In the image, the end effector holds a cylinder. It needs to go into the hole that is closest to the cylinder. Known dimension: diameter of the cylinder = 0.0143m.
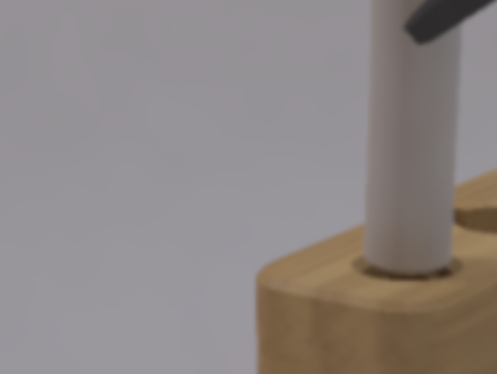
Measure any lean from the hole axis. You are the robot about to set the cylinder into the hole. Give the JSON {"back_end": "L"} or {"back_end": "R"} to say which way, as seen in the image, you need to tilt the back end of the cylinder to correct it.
{"back_end": "L"}
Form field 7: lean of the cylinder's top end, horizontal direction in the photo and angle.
Right, 2°
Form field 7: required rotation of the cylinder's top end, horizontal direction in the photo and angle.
Left, 2°
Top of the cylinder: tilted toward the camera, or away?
Toward
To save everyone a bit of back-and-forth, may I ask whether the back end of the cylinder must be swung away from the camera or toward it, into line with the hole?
Away
